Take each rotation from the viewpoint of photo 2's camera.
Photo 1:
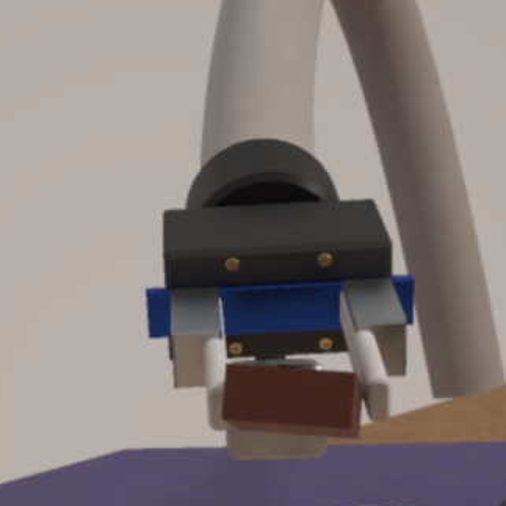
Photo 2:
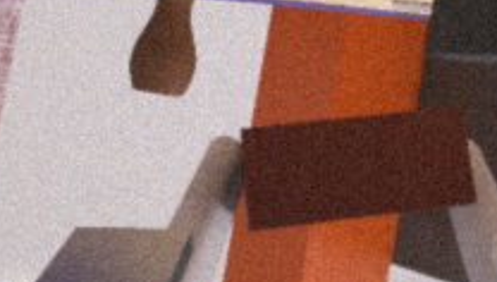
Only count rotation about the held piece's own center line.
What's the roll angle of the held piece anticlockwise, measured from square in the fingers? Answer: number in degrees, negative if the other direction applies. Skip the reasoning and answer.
8
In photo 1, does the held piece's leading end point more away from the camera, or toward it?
toward
